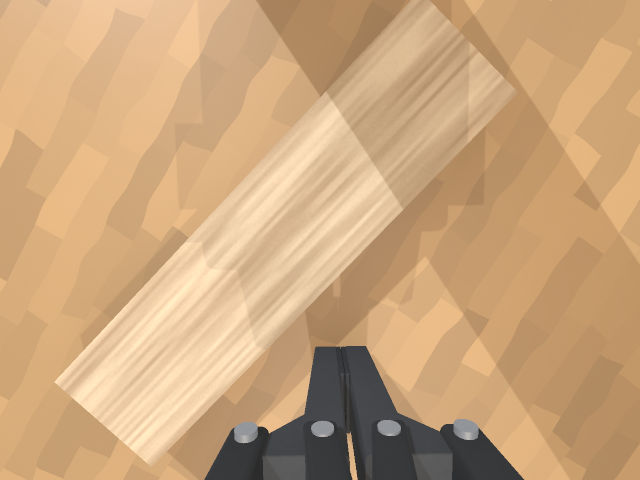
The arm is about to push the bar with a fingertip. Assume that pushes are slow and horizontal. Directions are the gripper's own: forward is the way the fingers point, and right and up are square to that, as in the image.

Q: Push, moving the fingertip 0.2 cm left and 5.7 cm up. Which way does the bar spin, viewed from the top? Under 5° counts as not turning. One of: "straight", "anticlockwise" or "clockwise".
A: anticlockwise
